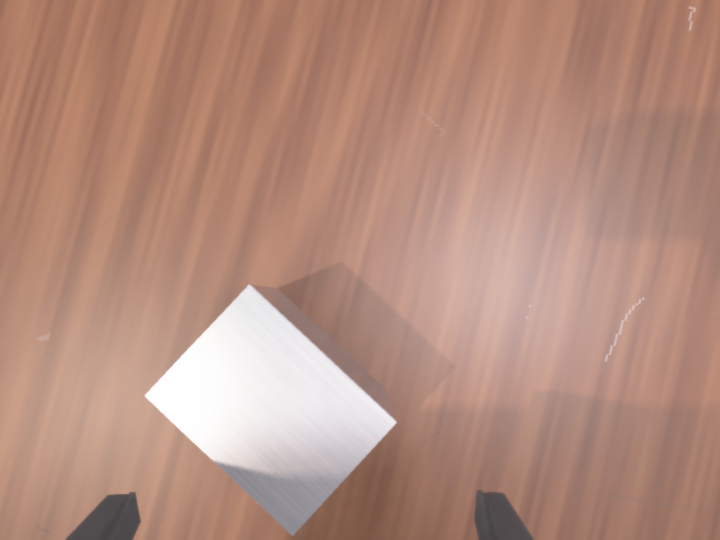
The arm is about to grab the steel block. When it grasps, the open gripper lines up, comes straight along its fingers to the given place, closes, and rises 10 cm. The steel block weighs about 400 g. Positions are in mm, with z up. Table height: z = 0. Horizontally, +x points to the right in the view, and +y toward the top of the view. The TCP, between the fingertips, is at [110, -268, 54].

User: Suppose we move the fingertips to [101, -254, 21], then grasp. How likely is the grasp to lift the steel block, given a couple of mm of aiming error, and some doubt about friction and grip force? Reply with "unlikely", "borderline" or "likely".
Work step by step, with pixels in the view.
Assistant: Open fingertips: [151, 398] and [407, 397]
Their height above the table: 21 mm
Way in: clear.
The fingers overlap it by 23 mm from their tips.
Width at the pads: 49 mm
Once gripped, the pads press on it about 15° from head-on.
Weight: about 400 g
Center of mass: [283, 393]
The pads can hold that.
Answer: likely

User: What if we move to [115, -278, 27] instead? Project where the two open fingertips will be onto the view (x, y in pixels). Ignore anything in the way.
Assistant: [203, 511] and [473, 510]

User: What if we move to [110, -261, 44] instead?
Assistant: [158, 454] and [464, 452]

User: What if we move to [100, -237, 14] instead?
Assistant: [158, 323] and [399, 322]
